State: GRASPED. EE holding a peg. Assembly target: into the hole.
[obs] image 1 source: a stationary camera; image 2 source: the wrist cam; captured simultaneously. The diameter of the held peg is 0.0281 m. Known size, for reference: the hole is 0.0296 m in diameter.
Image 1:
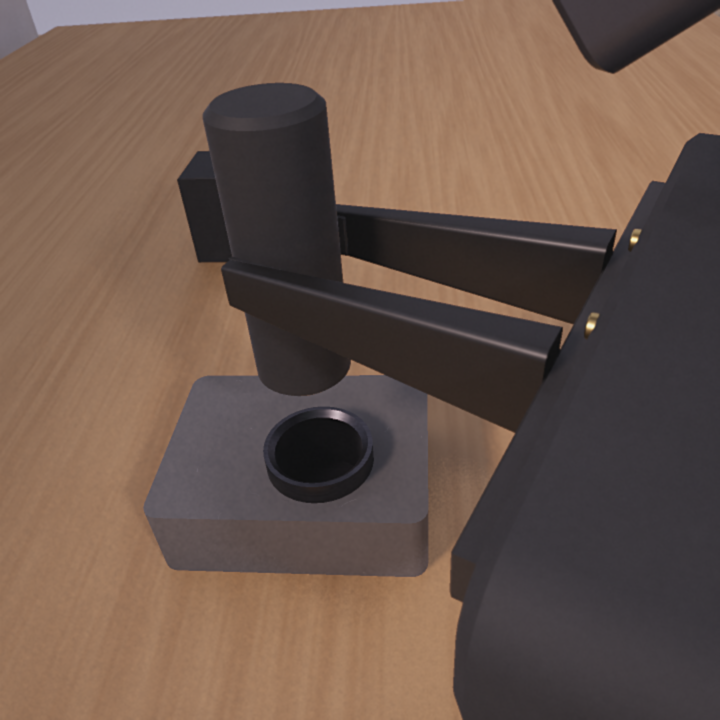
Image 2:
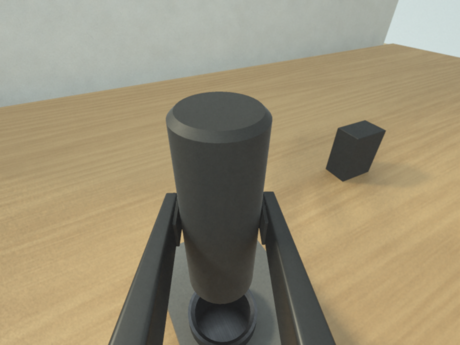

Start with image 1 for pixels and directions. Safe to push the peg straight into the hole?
Yes. It's lined up and straight, so guide it straight in.
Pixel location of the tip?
(305,369)
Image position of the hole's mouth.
(317,444)
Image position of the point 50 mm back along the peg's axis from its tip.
(281,218)
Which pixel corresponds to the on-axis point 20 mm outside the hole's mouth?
(311,400)
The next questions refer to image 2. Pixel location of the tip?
(221,274)
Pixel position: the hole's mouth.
(222,308)
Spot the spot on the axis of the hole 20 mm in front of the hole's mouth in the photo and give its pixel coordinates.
(222,289)
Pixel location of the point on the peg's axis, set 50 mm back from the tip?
(220,191)
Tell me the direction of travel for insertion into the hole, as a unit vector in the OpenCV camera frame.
[-0.01, 0.79, 0.61]
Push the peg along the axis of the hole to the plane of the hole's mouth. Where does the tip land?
(221,308)
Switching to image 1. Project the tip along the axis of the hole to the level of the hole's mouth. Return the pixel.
(316,445)
